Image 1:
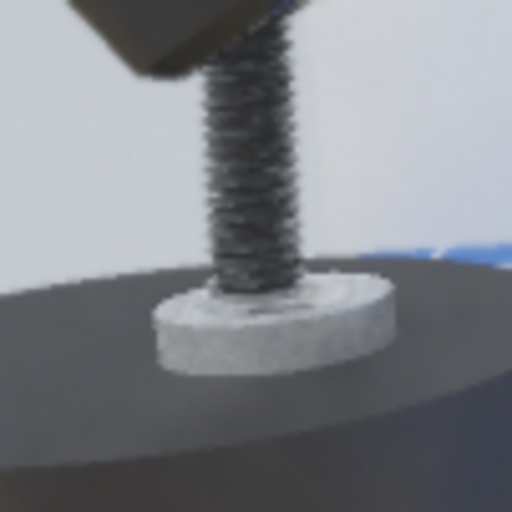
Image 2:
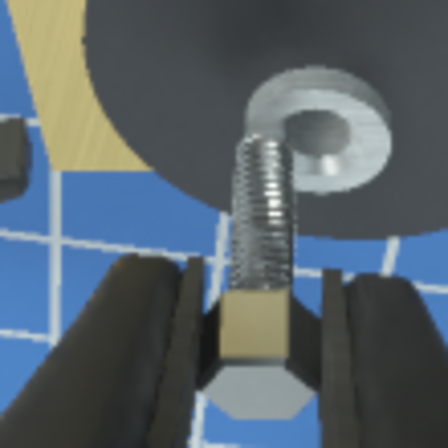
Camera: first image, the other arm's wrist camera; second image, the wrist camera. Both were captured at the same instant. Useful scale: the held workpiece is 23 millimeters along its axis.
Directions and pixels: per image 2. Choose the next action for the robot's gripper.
Tilt the held workpiece's tail end 4° toward the camera, pivoting on its tip. Shift the held workpiece 5.2 mm right. Then guide it straight in.
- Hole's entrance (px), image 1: [273, 298]
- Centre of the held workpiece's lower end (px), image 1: [256, 293]
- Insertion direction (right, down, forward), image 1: [0.11, 0.98, 0.14]
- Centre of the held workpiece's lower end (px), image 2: [265, 151]
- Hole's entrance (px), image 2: [317, 143]
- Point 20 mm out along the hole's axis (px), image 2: [316, 332]
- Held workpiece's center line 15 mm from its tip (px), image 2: [260, 296]
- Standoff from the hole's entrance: 1.4 mm
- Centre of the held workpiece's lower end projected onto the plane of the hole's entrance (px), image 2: [265, 140]
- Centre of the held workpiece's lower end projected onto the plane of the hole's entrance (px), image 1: [259, 316]

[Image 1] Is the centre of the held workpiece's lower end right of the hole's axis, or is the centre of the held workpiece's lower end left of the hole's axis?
Left

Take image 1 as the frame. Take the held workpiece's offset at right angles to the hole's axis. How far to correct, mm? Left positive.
-1.0 mm

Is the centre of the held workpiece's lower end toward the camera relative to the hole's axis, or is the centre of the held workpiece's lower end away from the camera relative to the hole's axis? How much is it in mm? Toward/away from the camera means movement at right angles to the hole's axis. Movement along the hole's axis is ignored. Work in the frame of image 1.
5.1 mm toward
